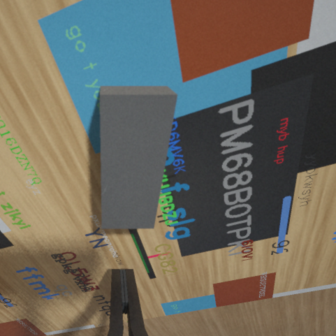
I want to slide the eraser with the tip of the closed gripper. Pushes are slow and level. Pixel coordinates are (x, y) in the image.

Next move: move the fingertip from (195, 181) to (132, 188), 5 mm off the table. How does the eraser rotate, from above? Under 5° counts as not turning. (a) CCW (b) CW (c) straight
b
